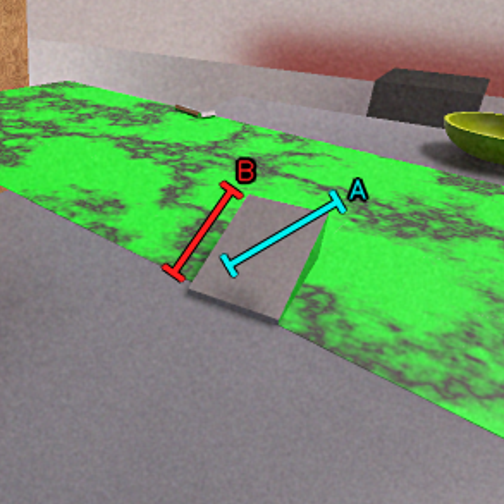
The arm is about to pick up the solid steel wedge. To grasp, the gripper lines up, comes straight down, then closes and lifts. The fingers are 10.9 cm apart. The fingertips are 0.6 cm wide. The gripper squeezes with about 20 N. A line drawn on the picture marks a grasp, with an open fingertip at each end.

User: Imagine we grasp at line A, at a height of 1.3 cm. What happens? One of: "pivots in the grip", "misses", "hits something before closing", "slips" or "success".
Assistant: slips
